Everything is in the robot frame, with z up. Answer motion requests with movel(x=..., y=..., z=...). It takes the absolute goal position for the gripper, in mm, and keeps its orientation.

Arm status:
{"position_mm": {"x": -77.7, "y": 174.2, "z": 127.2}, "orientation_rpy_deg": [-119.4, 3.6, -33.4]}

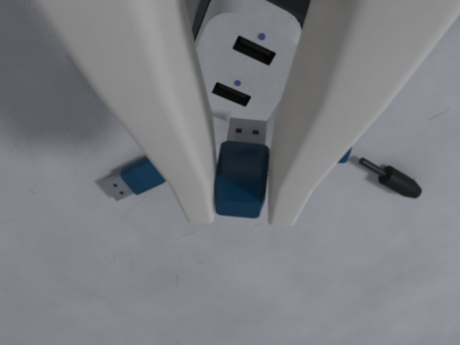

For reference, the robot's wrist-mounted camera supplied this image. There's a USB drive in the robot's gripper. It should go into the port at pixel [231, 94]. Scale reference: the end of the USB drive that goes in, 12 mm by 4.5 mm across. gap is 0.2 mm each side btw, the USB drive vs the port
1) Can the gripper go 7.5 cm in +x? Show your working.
Now at {"x": -77.7, "y": 174.2, "z": 127.2}
Move by {"x": 75.0, "y": 0.0, "z": 0.0}
x: -77.7 + 75.0 = -2.7
y: 174.2 + 0.0 = 174.2
z: 127.2 + 0.0 = 127.2
Final answer: movel(x=-2.7, y=174.2, z=127.2)
